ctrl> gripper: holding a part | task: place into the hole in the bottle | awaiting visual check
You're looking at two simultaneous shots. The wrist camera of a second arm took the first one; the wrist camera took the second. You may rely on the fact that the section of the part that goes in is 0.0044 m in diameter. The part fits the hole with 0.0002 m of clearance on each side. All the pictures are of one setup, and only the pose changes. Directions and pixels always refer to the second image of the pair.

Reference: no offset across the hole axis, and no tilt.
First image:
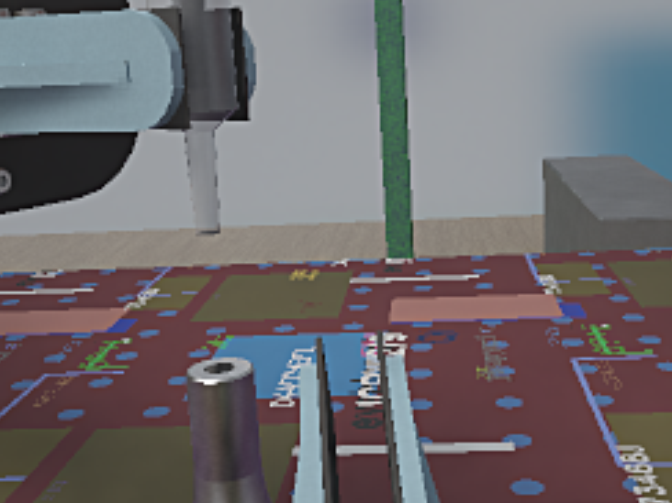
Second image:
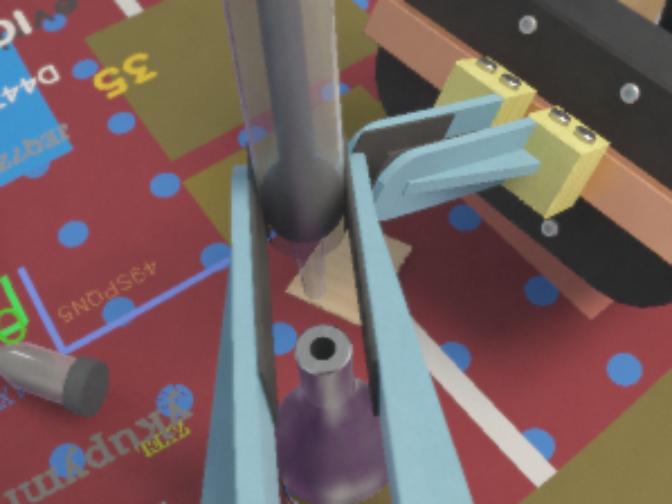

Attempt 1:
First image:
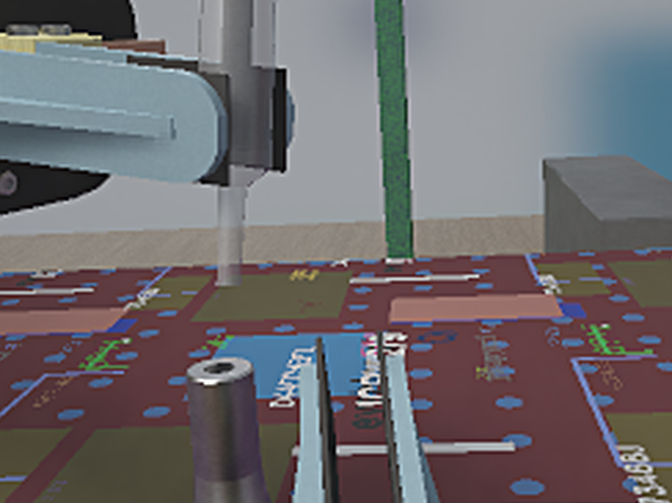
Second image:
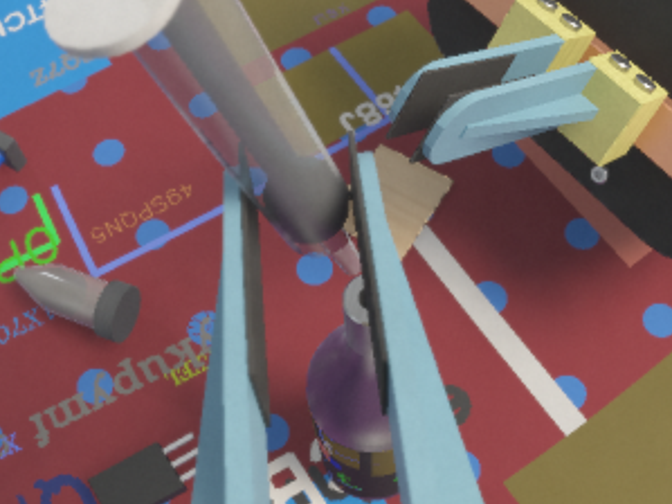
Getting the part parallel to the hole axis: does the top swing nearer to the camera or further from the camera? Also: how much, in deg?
further, 4 degrees

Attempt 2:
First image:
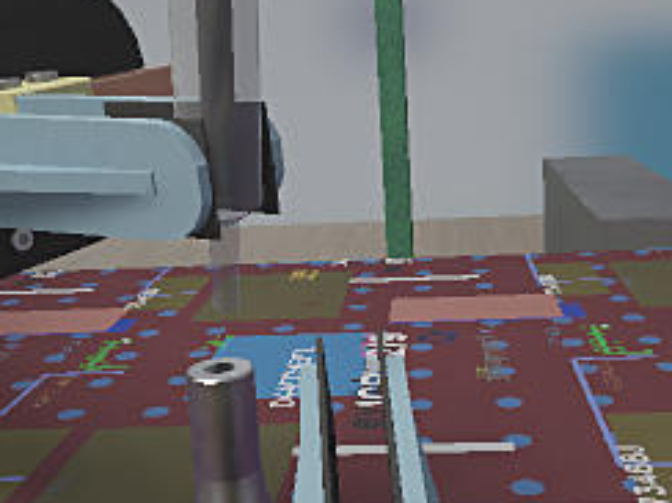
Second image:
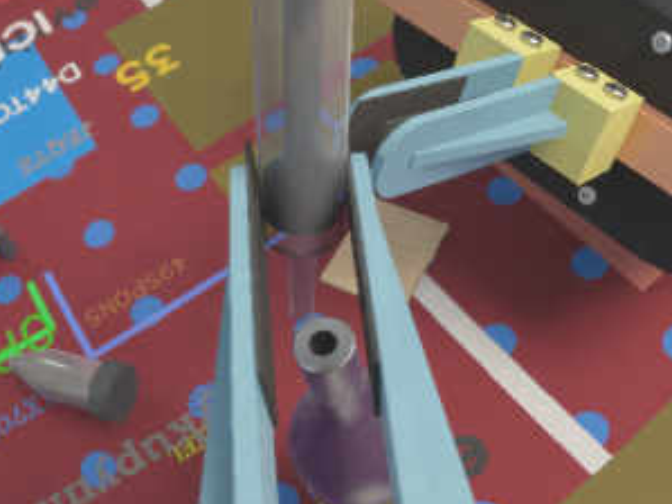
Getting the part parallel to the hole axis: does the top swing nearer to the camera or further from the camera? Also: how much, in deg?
nearer, 11 degrees

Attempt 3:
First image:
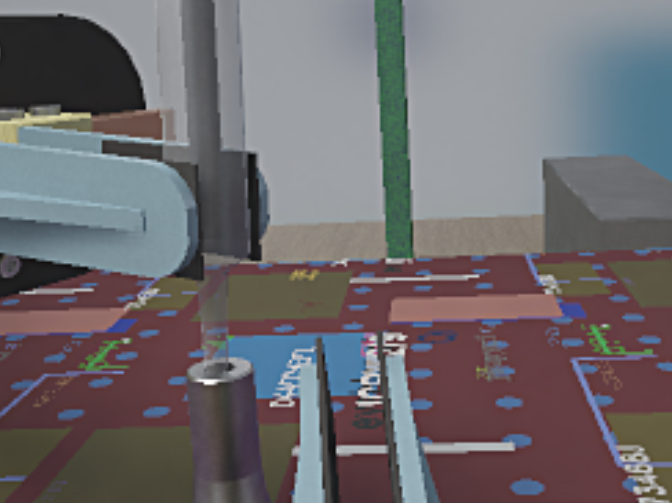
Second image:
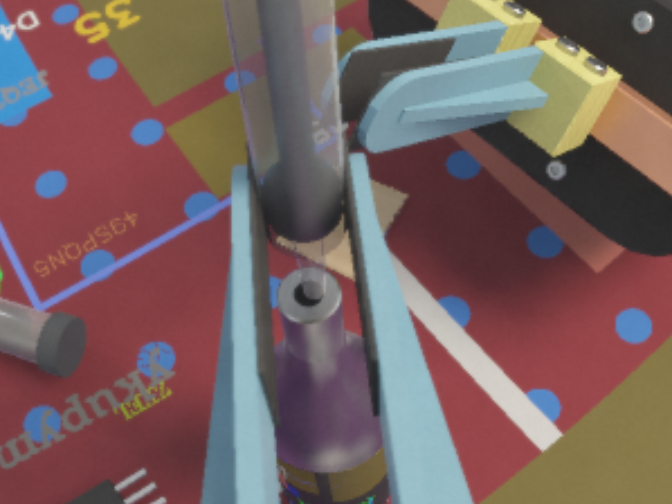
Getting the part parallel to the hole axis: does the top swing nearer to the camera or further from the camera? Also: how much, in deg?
nearer, 2 degrees

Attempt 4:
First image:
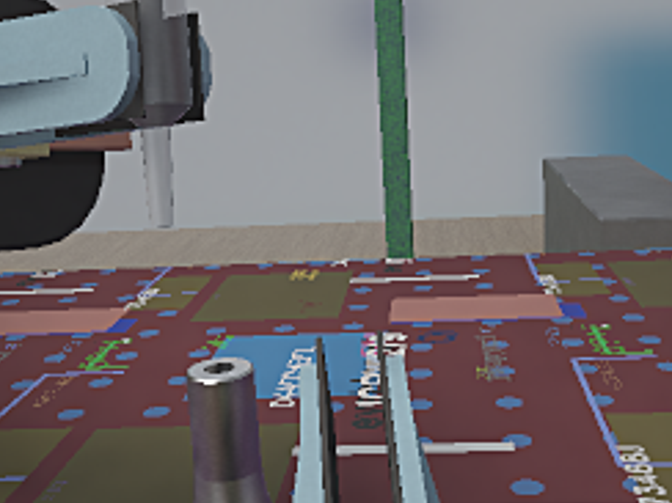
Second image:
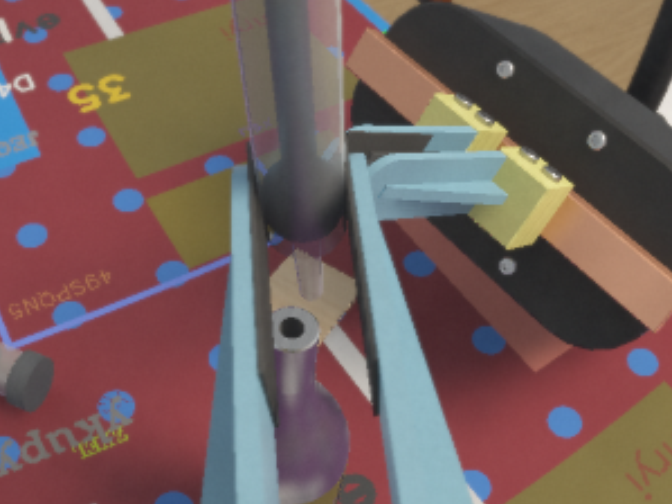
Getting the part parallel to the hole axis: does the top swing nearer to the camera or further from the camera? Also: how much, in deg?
further, 5 degrees
